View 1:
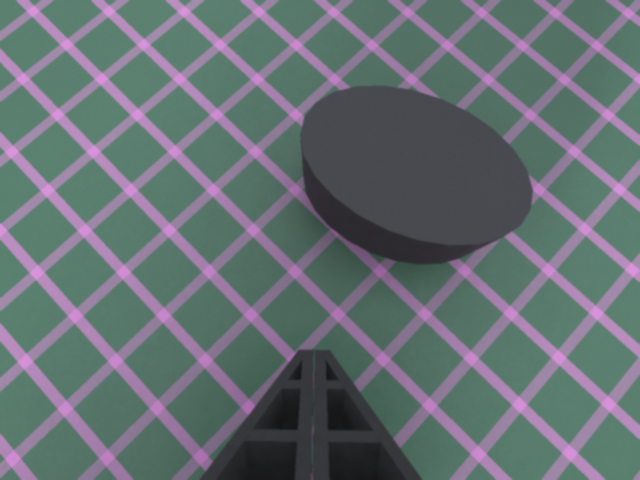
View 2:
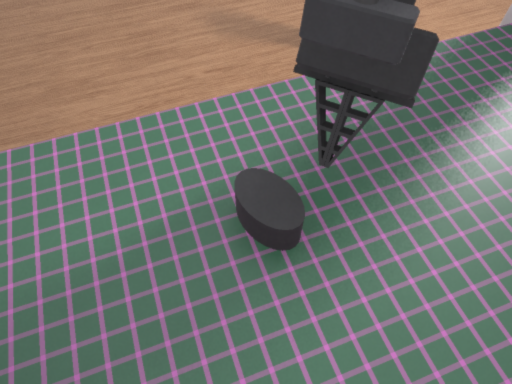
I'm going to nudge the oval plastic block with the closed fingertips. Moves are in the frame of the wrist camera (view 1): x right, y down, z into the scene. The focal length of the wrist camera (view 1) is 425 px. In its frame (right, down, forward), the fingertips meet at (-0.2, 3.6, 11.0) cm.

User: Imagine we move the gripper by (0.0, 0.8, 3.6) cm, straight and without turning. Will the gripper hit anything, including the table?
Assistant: Yes
